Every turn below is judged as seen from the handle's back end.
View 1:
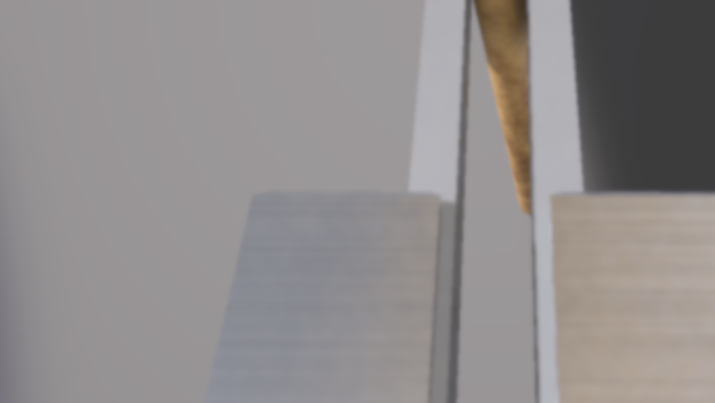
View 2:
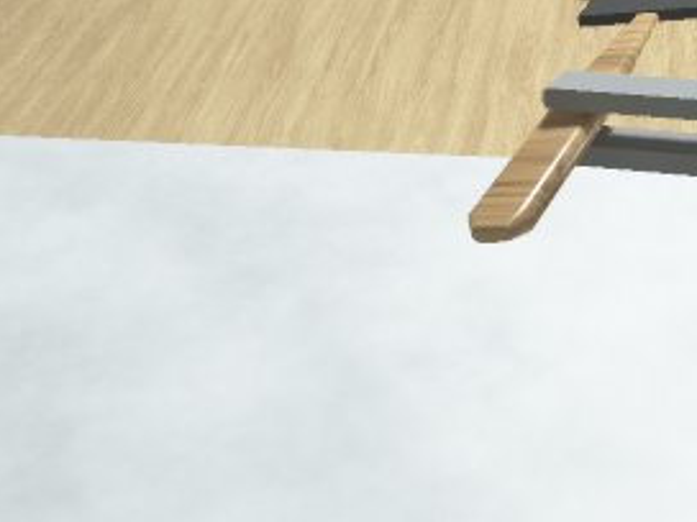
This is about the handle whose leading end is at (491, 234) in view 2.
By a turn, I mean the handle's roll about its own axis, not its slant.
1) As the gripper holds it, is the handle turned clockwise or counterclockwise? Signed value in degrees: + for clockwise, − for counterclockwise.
8.1
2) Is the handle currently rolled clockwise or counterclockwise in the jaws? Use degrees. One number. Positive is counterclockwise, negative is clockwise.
-8.1
